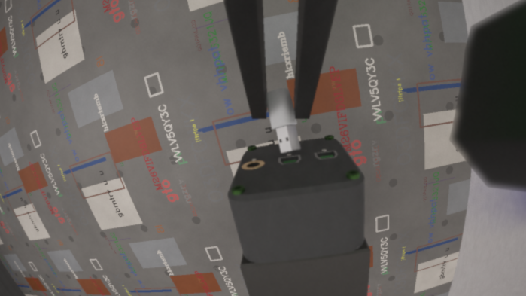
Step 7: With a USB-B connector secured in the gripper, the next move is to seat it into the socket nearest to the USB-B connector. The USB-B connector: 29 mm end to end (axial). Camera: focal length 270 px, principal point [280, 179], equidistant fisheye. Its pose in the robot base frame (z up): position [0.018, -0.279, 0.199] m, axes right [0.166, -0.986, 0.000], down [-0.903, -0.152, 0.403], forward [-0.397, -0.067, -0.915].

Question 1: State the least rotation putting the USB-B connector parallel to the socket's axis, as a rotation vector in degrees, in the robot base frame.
[6, -18, -4]
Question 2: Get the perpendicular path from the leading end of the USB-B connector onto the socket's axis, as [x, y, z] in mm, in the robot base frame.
[-0.2, 0.7, 1.5]
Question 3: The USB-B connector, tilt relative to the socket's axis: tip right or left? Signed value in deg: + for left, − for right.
-3.9
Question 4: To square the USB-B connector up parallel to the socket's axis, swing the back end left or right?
right
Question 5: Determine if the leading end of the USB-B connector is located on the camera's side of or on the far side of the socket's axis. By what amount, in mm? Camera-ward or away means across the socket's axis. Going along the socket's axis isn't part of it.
1.5 mm to the far side
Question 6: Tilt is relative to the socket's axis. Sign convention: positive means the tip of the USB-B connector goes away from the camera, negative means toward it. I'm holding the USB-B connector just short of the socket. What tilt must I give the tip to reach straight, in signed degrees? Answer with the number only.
19.2
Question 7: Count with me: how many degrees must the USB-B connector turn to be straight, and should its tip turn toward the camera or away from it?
19.2 degrees, away from the camera.
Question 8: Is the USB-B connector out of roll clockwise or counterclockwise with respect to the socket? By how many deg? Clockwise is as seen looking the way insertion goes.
Unclear from this view: probably between 34.0 deg clockwise and 6.0 deg clockwise. A closer look or another angle would help.
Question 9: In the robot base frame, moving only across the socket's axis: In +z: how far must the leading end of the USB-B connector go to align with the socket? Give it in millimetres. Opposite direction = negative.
1.5
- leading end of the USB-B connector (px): [290, 151]
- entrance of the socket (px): [289, 159]
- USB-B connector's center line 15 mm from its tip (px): [283, 120]
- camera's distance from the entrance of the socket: 12.7 cm
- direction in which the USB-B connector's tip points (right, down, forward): [0.21, 0.98, 0.07]
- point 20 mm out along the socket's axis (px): [283, 118]
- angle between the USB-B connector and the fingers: 62.4 deg
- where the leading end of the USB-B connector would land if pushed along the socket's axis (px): [291, 158]
